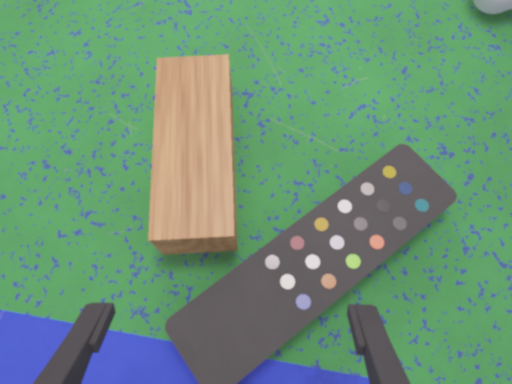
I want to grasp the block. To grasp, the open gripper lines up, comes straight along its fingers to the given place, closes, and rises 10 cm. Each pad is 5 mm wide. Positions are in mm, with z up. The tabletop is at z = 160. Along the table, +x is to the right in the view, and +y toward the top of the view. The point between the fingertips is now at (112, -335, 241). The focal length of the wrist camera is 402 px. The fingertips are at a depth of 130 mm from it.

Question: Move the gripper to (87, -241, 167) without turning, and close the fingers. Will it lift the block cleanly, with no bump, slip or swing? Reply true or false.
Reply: true
